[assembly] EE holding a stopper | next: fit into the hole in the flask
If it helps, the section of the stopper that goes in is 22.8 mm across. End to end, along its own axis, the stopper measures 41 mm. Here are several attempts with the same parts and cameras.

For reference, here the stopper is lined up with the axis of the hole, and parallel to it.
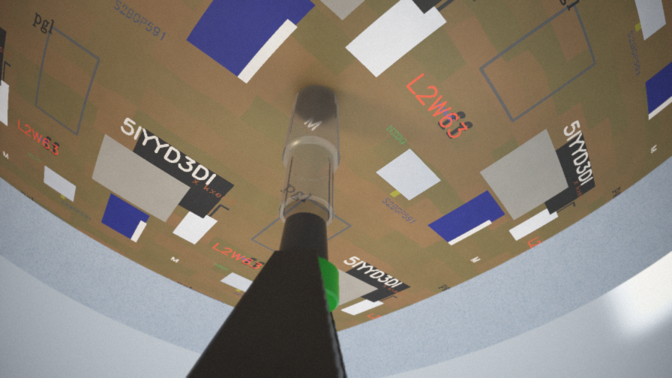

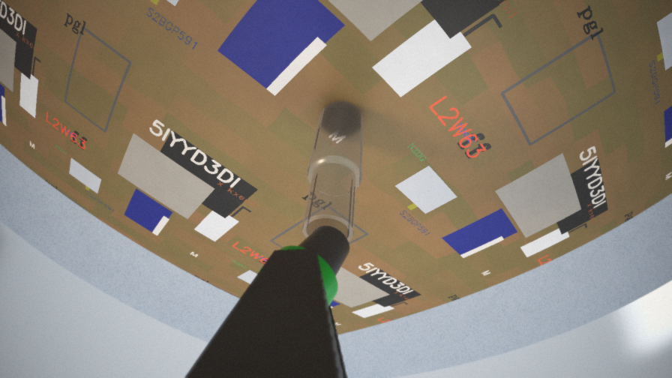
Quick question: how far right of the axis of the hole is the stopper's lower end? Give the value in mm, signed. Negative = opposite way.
2

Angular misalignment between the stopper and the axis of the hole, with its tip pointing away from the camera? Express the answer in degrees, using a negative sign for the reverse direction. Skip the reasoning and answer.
16

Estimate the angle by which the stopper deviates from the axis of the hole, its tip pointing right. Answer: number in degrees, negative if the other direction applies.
21

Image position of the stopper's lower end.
x=330, y=243

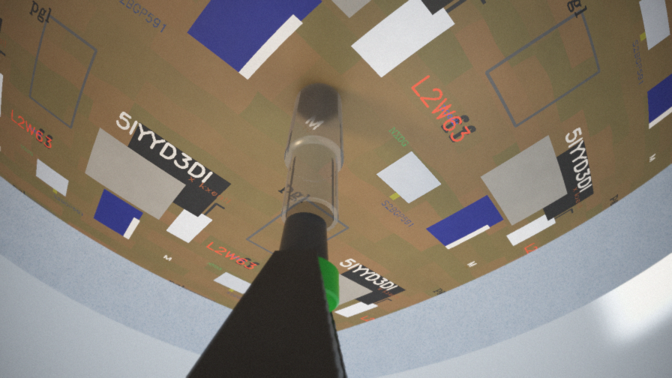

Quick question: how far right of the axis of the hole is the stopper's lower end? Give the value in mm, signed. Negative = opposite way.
-2

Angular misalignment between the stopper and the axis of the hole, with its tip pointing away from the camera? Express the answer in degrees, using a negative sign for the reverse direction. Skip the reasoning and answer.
0

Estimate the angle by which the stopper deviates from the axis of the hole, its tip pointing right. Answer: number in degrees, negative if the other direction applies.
0

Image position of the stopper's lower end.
x=305, y=226
